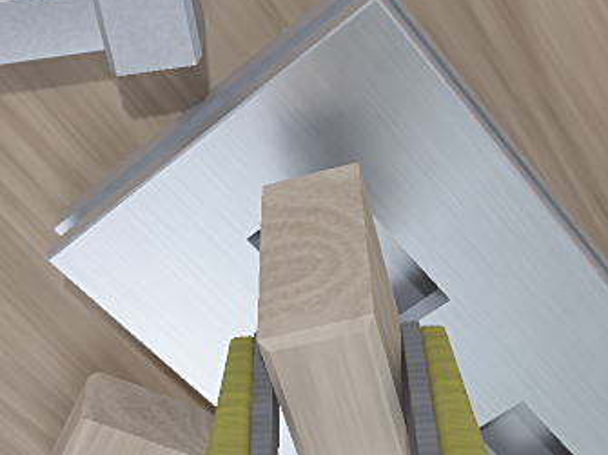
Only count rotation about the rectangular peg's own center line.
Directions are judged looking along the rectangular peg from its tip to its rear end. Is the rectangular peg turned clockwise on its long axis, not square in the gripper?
Yes

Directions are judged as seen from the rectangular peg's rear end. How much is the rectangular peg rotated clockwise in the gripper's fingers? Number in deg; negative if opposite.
-11
